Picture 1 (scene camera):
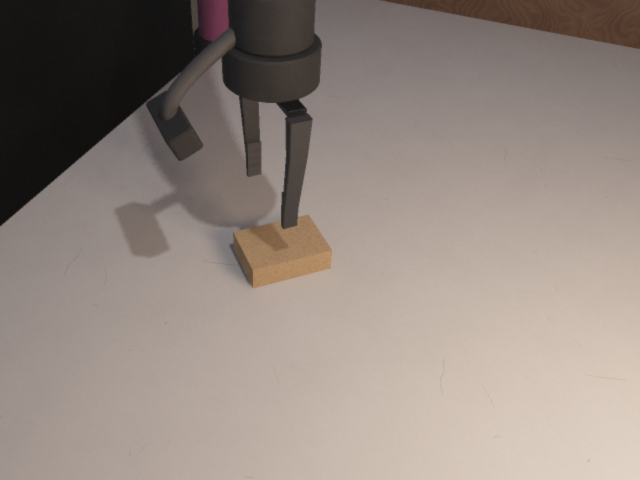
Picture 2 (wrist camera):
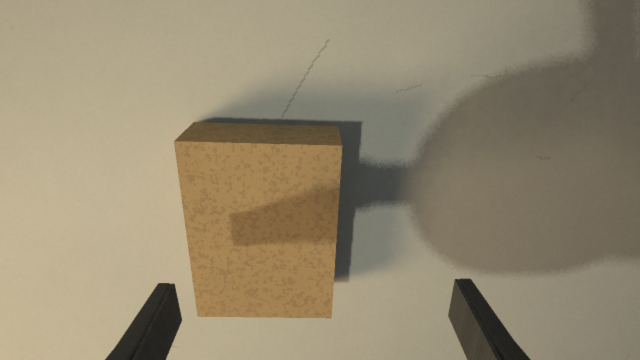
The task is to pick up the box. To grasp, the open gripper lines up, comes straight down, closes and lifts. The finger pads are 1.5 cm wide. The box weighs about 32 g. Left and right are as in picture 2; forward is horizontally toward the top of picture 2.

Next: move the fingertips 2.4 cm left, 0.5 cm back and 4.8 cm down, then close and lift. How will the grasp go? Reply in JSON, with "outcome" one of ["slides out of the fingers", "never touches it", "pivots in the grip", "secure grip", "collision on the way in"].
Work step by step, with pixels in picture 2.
Open fingertips: [161, 232] and [358, 230]
Their height above the table: 1.6 cm
Way in: clear.
The fingers overlap it by 0.9 cm from their tips.
Width at the pads: 6.1 cm
Once gripped, the pads press on it head-on.
Weight: about 32 g
Center of mass: [265, 224], 0.1 cm horizontally from the middle of where it's gripped
The pads can hold that.
Answer: {"outcome": "secure grip"}
